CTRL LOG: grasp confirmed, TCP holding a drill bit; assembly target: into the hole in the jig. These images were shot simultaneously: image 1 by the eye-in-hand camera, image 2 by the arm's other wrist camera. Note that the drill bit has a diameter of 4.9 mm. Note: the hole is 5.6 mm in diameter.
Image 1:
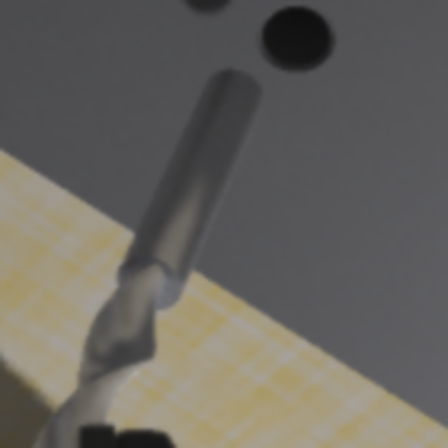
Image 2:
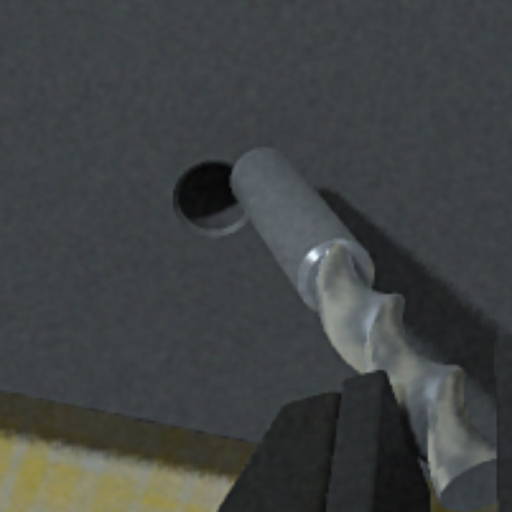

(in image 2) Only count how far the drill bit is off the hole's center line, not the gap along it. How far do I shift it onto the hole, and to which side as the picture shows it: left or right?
4 mm to the left

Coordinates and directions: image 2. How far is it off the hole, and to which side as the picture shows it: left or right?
4 mm to the right

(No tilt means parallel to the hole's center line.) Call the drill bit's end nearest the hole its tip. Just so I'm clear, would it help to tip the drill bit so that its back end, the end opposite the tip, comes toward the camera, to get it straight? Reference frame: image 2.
No

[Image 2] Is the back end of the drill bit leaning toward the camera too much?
Yes

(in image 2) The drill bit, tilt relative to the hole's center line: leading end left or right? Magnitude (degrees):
Left, 9.7°

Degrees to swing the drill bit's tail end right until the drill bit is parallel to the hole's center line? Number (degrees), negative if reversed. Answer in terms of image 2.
-9.7

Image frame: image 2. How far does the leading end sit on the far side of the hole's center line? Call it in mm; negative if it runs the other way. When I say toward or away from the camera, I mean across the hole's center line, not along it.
-4

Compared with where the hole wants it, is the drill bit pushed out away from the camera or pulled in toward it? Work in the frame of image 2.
Pulled in
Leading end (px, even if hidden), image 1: (236, 92)
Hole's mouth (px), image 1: (296, 38)
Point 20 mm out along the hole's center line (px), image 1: (288, 174)
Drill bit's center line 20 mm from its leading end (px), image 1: (168, 240)
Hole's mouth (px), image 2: (214, 198)
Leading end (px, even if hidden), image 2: (262, 177)
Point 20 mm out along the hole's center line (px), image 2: (210, 308)
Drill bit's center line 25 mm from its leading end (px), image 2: (335, 276)
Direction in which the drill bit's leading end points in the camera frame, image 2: [-0.35, -0.13, 0.93]
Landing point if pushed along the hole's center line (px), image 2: (261, 154)
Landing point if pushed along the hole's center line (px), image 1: (239, 60)

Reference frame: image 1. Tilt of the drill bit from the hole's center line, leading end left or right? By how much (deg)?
Right, 11.1°

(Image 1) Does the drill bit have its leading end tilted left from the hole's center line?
No
